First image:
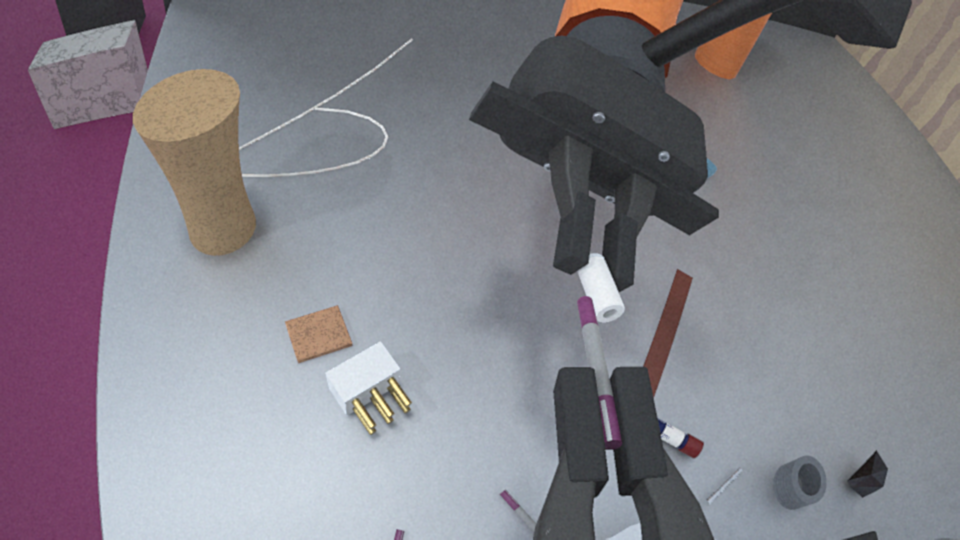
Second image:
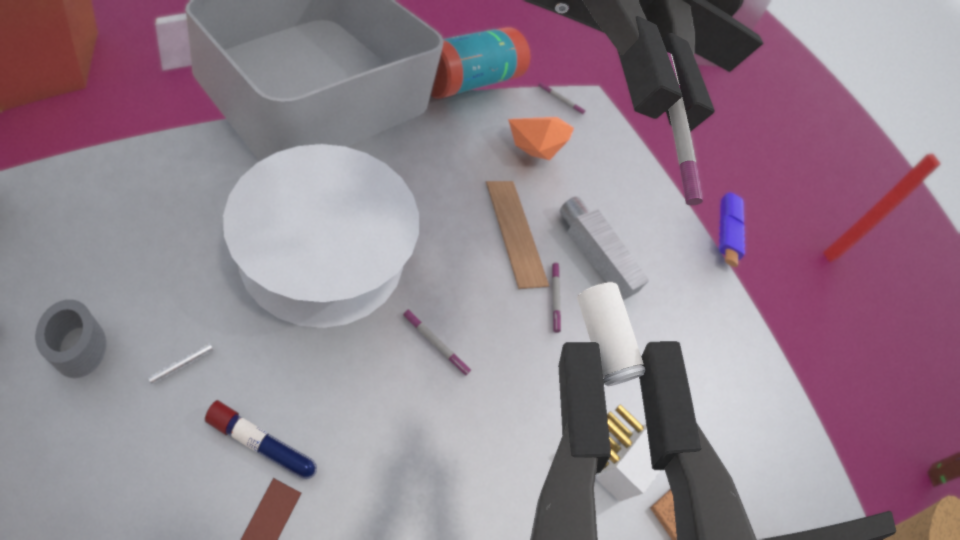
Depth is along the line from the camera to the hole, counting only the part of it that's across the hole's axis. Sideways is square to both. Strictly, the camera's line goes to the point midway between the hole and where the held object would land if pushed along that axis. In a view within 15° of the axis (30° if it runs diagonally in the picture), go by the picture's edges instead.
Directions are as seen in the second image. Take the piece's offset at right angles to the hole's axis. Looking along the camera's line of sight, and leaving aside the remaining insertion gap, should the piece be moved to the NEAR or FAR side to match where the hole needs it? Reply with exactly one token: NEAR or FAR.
FAR
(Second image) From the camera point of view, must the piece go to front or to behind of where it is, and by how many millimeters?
To behind, 3 mm
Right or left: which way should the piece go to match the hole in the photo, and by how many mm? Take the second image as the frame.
Left, 32 mm
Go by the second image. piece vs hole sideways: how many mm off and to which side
32 mm, right
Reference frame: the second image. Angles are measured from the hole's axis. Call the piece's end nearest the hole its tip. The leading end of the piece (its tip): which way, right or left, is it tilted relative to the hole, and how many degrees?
Left, 14°
